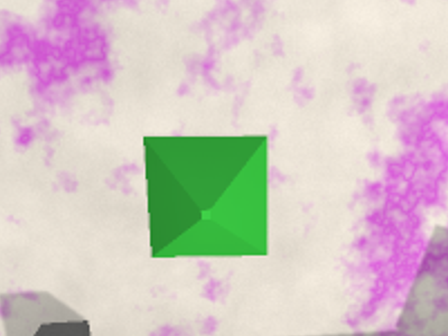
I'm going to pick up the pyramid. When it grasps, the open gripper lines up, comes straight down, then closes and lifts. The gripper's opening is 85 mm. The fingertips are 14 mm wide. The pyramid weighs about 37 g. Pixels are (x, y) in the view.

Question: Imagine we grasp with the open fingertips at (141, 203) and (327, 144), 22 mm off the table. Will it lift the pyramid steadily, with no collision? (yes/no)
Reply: no
